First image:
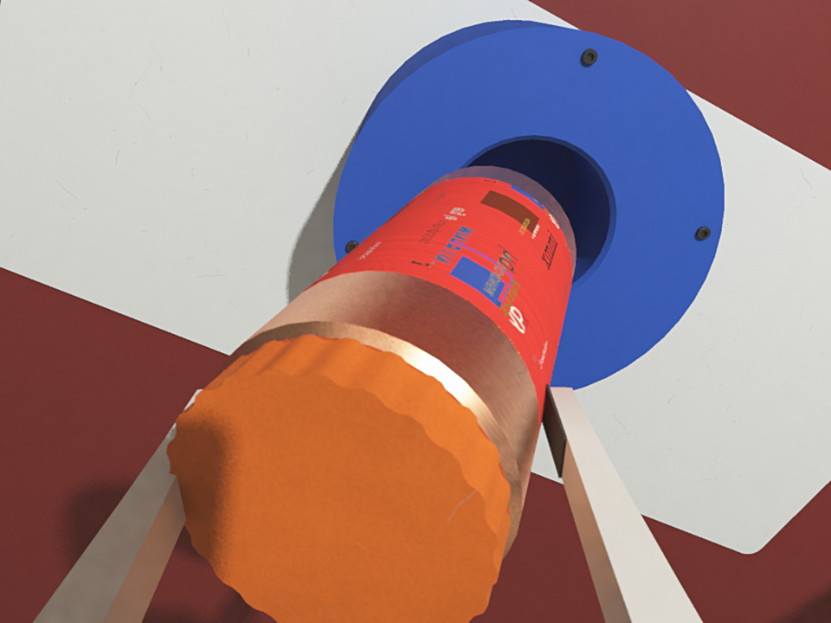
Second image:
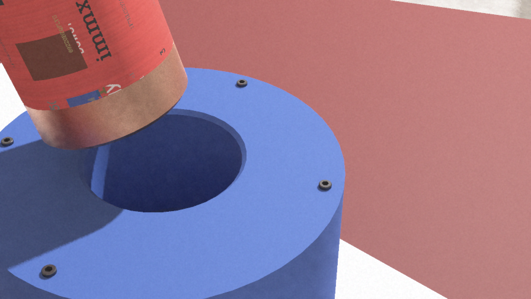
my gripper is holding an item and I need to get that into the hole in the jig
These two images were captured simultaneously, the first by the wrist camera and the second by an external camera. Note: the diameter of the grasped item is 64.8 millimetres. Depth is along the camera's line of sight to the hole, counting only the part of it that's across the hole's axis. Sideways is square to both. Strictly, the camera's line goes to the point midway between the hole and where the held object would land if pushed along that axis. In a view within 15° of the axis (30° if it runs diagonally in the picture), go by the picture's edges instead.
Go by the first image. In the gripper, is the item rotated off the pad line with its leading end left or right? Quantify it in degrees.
17° right

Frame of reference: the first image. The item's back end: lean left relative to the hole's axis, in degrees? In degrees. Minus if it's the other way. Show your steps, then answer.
Leading end at (486, 252)
50 mm back along its center line: (453, 307)
If it were straight, that would be at (504, 314)
The difference has a component of 44.4 px left
At about 3.34 px/mm, that's 44.4 / 3.34 = 13.3 mm
Its back end leans asin(13.3 / 50) = 15° that way, so its leading end points right
Answer: 15

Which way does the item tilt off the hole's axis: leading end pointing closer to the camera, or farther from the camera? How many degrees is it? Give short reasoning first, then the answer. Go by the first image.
Leading end at (486, 252)
50 mm back along its center line: (453, 307)
If it were straight, that would be at (504, 314)
The difference has a component of 20.6 px closer to the camera
At about 2.98 px/mm, that's 20.6 / 2.98 = 6.9 mm
Its back end leans asin(6.9 / 50) = 8° that way, so its leading end points farther from the camera
Answer: 8° farther
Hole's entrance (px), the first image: (525, 227)
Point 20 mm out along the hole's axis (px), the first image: (534, 244)
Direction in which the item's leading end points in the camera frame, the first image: [0.29, -0.41, 0.86]
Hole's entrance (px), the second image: (163, 156)
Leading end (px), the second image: (115, 107)
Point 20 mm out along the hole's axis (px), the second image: (159, 118)
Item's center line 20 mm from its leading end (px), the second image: (96, 66)
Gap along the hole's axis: 23.3 mm
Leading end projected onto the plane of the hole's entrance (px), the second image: (122, 152)
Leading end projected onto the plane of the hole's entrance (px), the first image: (480, 231)
